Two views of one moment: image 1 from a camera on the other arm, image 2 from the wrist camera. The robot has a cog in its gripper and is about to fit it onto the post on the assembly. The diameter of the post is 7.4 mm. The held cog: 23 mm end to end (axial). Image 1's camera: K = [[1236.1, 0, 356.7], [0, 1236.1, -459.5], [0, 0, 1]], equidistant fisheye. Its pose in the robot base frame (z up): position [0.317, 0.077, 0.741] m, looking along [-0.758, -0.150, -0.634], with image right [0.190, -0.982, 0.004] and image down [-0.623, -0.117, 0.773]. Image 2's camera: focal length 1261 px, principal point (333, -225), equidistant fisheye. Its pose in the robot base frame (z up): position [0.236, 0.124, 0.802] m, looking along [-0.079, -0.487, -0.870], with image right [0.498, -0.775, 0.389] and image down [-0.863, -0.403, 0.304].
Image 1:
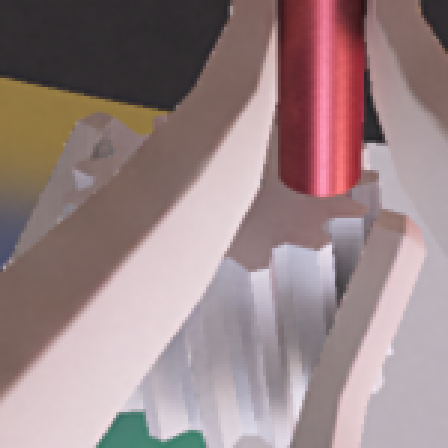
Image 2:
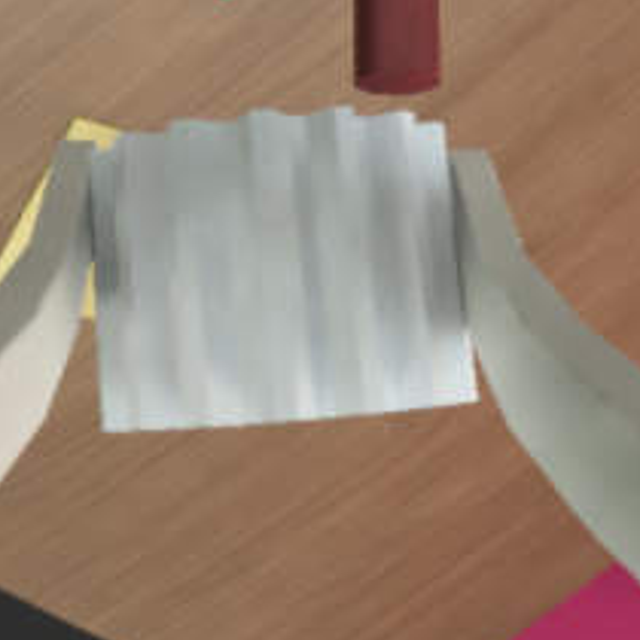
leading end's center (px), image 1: (220, 182)
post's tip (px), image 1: (319, 171)
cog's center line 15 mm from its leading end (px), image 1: (237, 300)
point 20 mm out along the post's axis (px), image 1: (318, 330)
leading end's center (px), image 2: (266, 152)
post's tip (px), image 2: (397, 84)
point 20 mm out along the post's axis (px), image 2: (401, 318)
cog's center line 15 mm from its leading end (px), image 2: (281, 329)
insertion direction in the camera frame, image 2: [0.00, -0.87, 0.49]
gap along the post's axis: 5.9 mm
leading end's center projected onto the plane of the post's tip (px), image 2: (267, 84)
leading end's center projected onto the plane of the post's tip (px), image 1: (218, 132)

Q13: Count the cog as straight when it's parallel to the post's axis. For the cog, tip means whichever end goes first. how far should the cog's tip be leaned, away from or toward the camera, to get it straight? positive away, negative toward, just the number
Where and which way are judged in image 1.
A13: -2.9°

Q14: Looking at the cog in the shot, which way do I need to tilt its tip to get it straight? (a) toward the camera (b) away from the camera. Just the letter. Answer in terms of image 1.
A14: a

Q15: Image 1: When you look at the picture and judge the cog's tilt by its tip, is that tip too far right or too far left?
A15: The tip is too far left.

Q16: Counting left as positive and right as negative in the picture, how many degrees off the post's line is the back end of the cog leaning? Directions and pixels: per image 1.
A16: -4.7°

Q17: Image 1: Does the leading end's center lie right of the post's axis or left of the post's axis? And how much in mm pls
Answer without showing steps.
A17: left, 9.0 mm

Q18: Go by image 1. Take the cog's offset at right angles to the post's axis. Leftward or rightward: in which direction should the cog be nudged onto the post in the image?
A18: Rightward

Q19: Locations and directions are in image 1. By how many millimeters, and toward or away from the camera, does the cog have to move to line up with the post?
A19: 6.4 mm toward the camera.

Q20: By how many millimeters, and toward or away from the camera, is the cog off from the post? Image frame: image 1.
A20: 6.4 mm away from the camera.

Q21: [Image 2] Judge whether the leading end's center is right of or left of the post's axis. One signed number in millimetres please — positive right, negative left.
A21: -11.0

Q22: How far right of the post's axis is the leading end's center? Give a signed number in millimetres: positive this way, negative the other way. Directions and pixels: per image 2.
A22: -11.0
